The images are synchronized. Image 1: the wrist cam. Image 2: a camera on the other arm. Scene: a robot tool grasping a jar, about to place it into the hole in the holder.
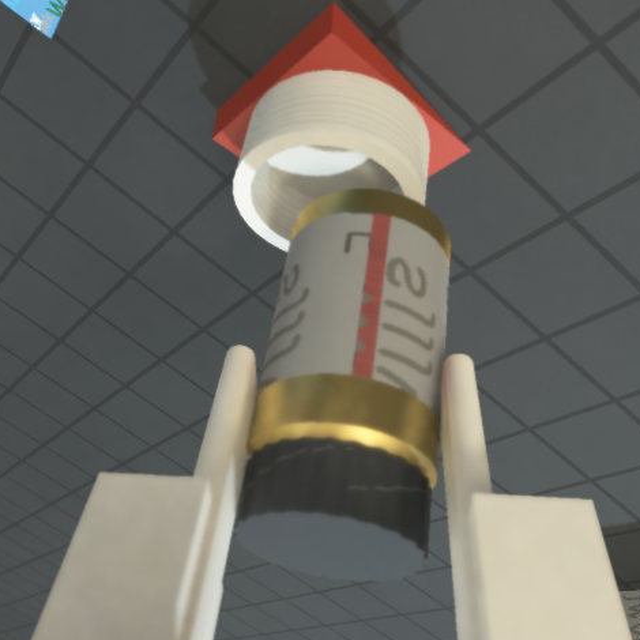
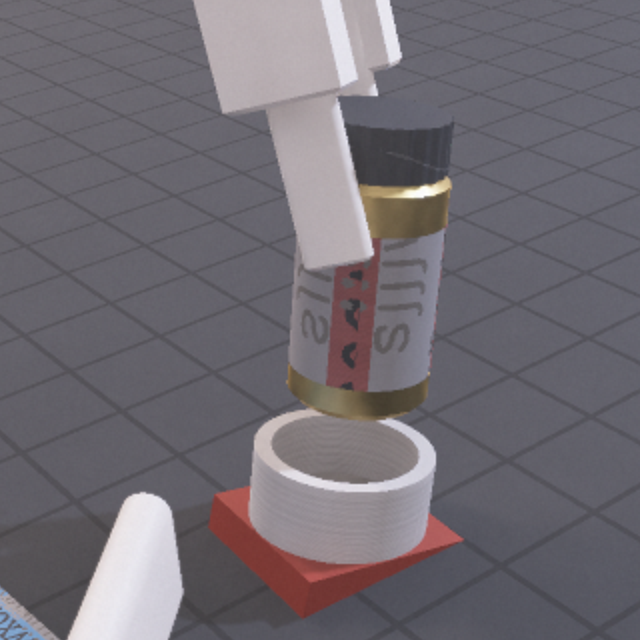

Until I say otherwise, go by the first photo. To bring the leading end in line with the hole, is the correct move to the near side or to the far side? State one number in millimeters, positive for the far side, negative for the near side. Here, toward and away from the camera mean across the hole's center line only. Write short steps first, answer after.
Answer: The first photo: leading end at (371, 237), hole at (327, 203)
The second photo: leading end at (356, 394), hole at (345, 447)
Let g be the gap along the axis, d the offset away from the first photo's camera, and s the offset to the right in the first photo
s ≈ 10.3 mm
In the first photo it looks 5.3 mm out along the axis: 0.75 g + 0.66 d - 0.03 s = 5.3
In the second photo it looks 1.2 mm across the axis (right is positive): 0.96 d + 0.28 s = 1.2
Solving: g = 9.0 mm, d = -1.8 mm
Answer: 1.8
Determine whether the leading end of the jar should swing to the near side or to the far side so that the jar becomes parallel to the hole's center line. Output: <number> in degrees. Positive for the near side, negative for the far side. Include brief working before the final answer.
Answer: Leading end at (371, 237)
50 mm back along its center line: (341, 456)
If it were straight, that would be at (340, 459)
The difference has a component of 2.7 px to the near side
At about 2.33 px/mm, that's 2.7 / 2.33 = 1.2 mm
Its back end leans asin(1.2 / 50) = 1° that way, so its leading end points to the far side
Answer: 1
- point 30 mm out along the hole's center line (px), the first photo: (306, 316)
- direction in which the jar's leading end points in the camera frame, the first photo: [0.16, -0.80, 0.57]
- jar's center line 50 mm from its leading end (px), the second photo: (375, 185)
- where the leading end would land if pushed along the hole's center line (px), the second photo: (352, 428)
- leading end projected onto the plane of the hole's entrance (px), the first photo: (375, 205)
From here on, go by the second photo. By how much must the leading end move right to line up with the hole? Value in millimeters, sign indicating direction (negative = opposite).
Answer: -1.2
